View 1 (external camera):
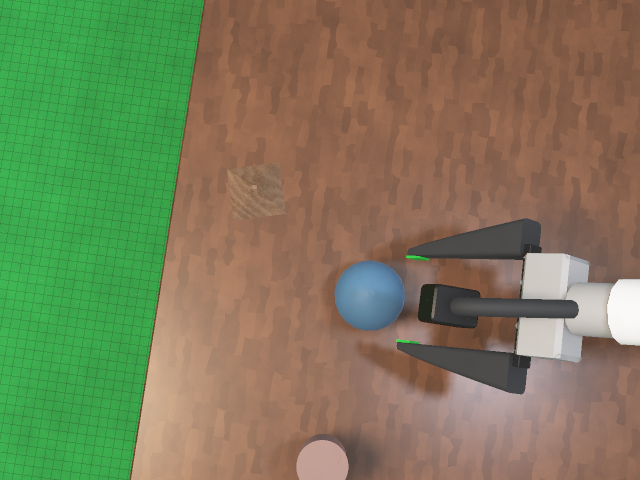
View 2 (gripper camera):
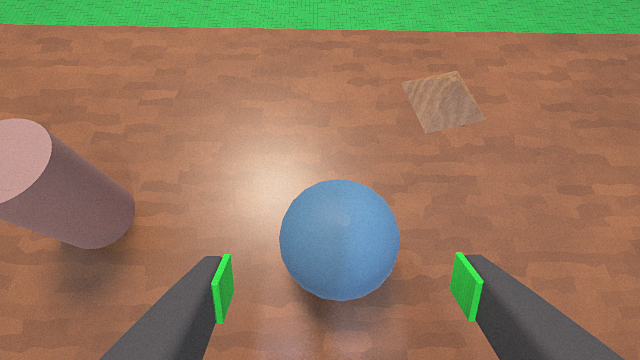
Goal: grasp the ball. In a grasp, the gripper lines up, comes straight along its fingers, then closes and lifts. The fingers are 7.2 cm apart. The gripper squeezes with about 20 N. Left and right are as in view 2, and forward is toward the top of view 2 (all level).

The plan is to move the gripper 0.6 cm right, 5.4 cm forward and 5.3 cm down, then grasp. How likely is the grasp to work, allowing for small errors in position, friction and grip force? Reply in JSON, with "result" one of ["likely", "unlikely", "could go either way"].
{"result": "unlikely"}

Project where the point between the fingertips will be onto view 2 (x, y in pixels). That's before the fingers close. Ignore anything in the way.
(342, 185)

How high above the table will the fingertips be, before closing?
5.2 cm

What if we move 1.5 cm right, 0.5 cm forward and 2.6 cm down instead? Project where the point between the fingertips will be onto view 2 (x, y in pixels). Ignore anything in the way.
(373, 268)

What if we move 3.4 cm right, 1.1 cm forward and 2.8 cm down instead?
(416, 255)

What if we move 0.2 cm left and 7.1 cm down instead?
(327, 293)

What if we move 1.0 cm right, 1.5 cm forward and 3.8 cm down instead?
(357, 251)

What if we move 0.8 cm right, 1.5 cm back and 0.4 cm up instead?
(372, 319)

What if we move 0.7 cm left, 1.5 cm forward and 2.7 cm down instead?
(320, 245)

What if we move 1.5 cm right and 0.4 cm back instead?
(391, 284)

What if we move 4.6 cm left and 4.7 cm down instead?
(233, 287)
